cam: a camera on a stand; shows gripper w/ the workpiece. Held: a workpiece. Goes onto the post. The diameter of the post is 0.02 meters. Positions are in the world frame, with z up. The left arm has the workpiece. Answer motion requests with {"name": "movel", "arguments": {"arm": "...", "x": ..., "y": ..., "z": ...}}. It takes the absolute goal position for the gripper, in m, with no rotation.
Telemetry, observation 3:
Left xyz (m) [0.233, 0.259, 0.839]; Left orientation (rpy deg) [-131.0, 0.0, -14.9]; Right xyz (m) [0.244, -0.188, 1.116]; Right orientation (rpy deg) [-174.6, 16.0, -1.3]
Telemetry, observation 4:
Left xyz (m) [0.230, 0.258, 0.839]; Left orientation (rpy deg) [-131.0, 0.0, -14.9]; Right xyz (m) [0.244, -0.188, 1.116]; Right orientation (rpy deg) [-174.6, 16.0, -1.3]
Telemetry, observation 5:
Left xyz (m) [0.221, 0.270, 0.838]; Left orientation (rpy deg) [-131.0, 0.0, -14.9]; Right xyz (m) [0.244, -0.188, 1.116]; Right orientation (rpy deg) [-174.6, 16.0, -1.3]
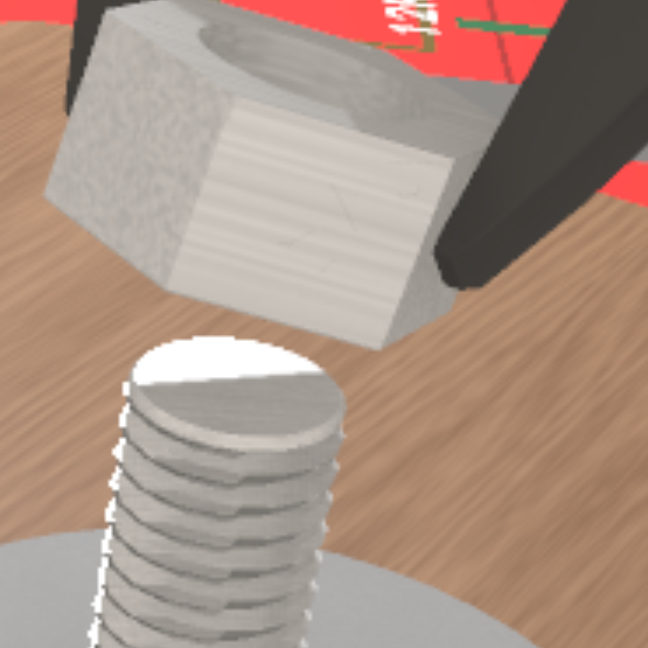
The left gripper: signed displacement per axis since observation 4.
[-0.009, 0.012, -0.001]

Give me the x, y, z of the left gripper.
[0.221, 0.270, 0.838]

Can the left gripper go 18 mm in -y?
{"name": "movel", "arguments": {"arm": "left", "x": 0.221, "y": 0.252, "z": 0.838}}

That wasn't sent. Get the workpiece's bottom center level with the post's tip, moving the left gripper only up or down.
{"name": "movel", "arguments": {"arm": "left", "x": 0.221, "y": 0.270, "z": 0.826}}
